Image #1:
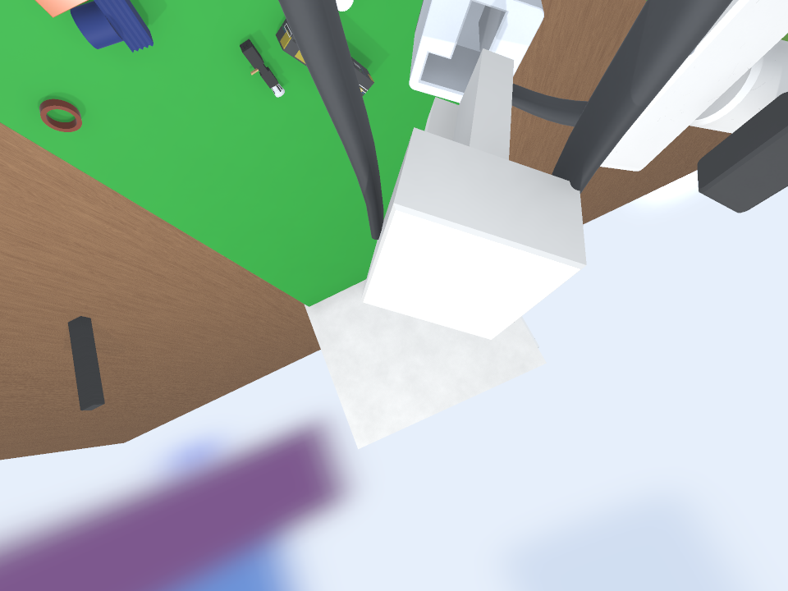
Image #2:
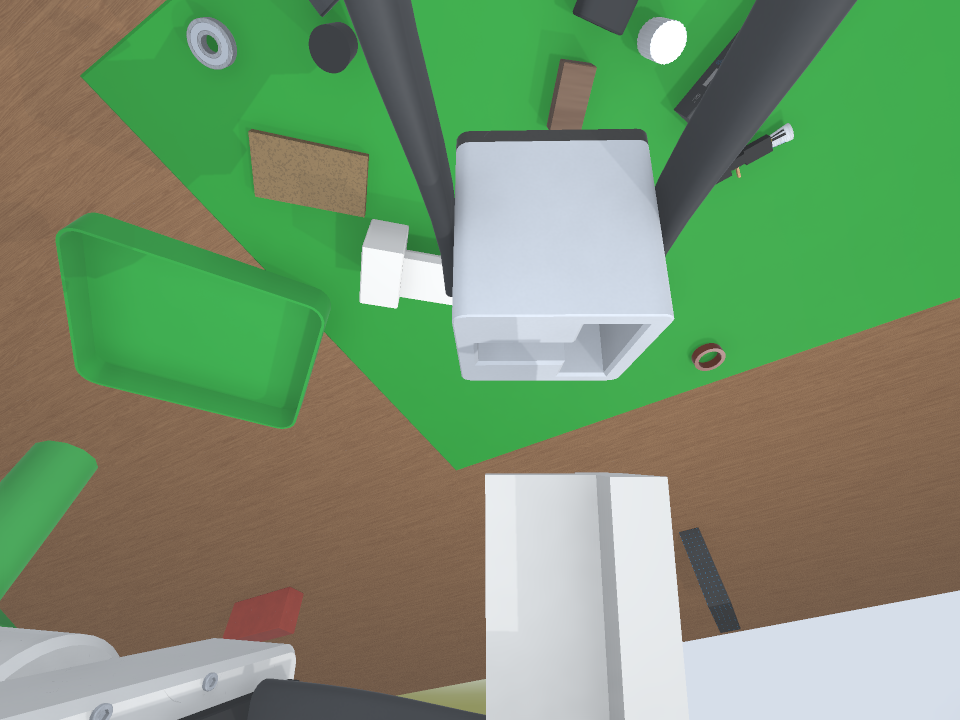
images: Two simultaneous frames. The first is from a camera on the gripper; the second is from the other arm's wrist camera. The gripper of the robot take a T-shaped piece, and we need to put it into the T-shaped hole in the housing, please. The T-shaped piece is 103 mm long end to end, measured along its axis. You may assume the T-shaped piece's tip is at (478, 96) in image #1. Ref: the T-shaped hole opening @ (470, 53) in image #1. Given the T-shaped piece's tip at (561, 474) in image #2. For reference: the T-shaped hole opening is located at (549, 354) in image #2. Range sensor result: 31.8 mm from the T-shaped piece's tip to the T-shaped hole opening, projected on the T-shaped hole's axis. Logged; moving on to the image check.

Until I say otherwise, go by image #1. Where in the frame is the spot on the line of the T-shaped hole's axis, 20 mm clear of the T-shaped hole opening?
(471, 77)
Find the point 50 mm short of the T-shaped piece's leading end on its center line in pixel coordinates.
(469, 172)
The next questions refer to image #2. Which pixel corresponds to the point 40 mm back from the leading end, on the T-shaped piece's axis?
(568, 661)
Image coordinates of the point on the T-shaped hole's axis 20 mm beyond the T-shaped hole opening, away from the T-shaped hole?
(553, 428)
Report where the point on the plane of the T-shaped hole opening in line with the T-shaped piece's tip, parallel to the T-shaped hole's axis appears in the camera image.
(554, 349)
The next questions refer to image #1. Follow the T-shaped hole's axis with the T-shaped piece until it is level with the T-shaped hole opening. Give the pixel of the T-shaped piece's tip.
(477, 57)
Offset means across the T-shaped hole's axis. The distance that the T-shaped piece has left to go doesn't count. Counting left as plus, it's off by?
-3 mm
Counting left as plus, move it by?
3 mm
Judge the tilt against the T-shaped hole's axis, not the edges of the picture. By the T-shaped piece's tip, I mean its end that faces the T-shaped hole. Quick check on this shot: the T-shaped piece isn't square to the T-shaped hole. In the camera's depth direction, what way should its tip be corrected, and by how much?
Toward the camera, 3°
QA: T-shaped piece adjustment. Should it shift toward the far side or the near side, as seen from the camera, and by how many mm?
Near side, 2 mm
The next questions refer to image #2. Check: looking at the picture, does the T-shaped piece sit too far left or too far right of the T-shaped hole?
Too far right
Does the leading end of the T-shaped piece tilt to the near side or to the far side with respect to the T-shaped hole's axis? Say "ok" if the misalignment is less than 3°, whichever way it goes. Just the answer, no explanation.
Near side
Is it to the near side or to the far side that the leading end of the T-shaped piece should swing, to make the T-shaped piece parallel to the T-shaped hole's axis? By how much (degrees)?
Far side, 6°
